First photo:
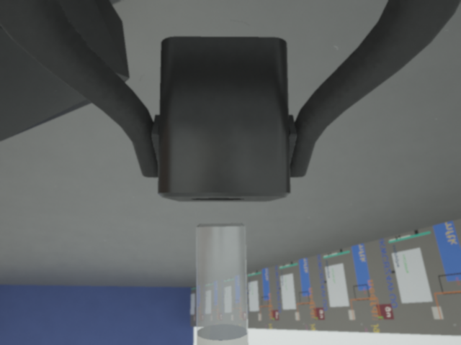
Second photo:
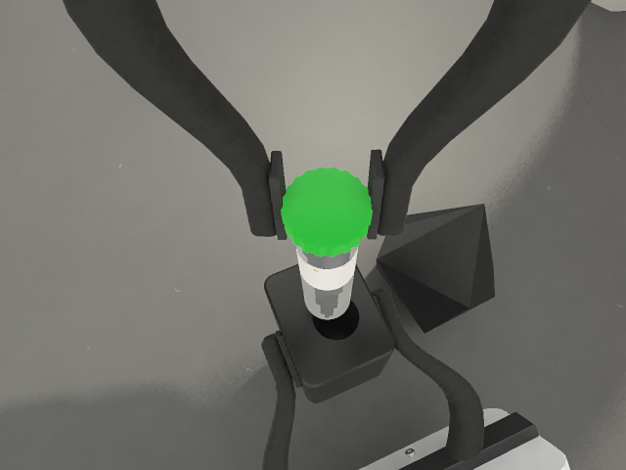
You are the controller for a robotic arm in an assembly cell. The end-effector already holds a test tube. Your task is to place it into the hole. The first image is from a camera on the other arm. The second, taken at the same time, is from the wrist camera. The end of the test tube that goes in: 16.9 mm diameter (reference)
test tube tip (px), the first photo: [220, 223]
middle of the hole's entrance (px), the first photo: [217, 199]
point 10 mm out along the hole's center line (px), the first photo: [217, 229]
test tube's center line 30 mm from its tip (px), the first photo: [222, 314]
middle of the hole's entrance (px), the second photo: [335, 316]
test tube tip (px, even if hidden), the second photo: [327, 297]
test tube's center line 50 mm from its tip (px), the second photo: [326, 243]
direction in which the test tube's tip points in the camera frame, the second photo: [0.03, 0.42, 0.91]
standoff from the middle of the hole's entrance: 8 mm
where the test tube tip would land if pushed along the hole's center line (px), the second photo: [327, 304]
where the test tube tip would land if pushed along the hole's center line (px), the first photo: [220, 199]

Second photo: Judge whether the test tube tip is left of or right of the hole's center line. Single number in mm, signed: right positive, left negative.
-3

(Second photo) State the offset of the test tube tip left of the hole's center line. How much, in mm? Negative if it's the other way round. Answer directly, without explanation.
+3

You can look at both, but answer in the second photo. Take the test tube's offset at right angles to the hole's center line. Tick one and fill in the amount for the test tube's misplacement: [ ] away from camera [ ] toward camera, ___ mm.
Away from camera, 5 mm

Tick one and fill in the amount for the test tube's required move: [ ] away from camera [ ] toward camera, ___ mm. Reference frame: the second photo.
Toward camera, 5 mm

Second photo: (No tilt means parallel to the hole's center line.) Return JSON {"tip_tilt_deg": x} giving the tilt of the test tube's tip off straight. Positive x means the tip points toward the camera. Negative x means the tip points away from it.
{"tip_tilt_deg": -2}
